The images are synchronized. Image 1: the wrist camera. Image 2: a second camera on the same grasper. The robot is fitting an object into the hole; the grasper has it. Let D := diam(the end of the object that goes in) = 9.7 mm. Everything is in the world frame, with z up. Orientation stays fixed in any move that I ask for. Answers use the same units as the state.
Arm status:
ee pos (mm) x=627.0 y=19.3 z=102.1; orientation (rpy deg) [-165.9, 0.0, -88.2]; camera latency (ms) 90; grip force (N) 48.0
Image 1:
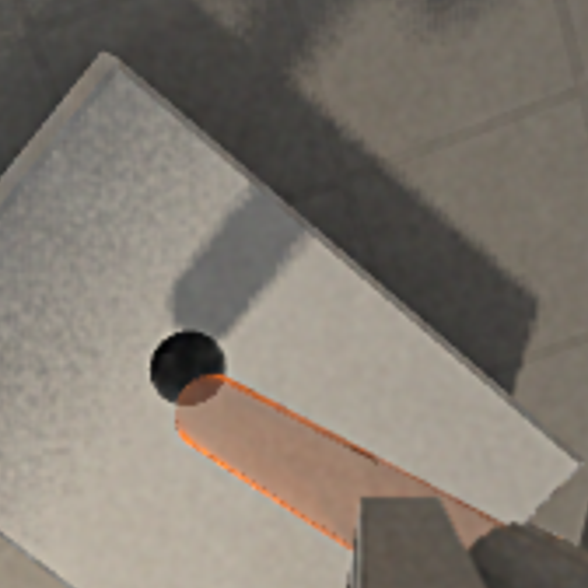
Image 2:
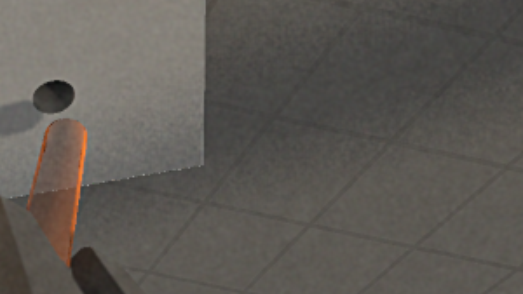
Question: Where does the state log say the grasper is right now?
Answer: x=627.0 y=19.3 z=102.1
